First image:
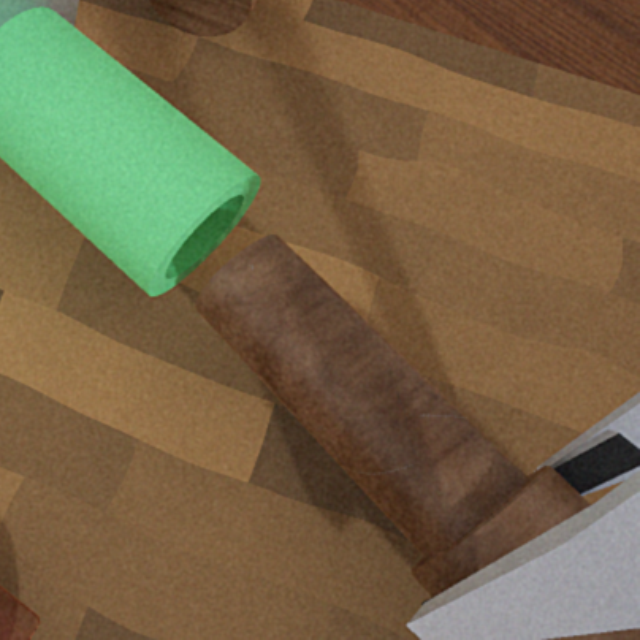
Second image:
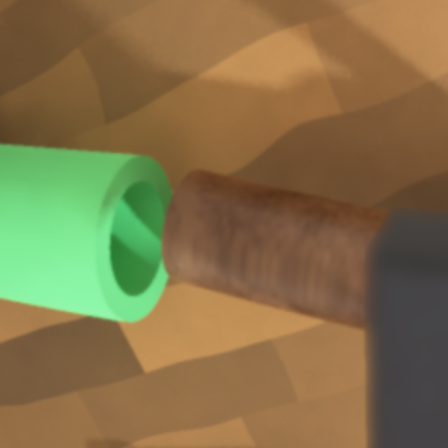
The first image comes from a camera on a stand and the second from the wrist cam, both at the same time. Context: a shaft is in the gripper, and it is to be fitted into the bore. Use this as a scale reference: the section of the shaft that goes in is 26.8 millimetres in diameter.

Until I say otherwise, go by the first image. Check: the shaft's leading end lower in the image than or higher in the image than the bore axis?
Lower
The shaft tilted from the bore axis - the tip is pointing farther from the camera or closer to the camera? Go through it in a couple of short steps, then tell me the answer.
If it were straight, the shaft would be seen about 81° from end-on
It's seen about 75° from end-on
Its tail end leans 81 - 75 = 6° closer to the camera, so its tip points farther from the camera
=> Farther
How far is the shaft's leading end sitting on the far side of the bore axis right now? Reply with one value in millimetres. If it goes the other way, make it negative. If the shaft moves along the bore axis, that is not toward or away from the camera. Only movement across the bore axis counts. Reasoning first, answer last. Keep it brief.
The first image: tip at (237, 273), bore at (204, 237)
The second image: tip at (189, 225), bore at (139, 239)
Let g be the gap along the axis, d the offset away from the first image's camera, and s the offset downward in the first image
s ≈ 1.4 mm
In the first image it looks 11.8 mm out along the axis: 0.98 g + 0.21 d = 11.8
In the second image it looks -4.6 mm across the axis (down is positive): -0.83 d + 0.56 s = -4.6
Solving: g = 10.7 mm, d = 6.5 mm
=> +6.5
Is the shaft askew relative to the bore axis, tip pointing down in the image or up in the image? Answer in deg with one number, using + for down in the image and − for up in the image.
-4
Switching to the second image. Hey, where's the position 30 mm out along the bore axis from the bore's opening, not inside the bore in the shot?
(255, 252)
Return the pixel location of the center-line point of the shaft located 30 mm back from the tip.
(306, 254)
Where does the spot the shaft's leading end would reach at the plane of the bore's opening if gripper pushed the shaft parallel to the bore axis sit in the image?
(150, 220)
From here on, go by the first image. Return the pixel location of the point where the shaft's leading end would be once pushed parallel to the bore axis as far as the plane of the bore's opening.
(204, 245)
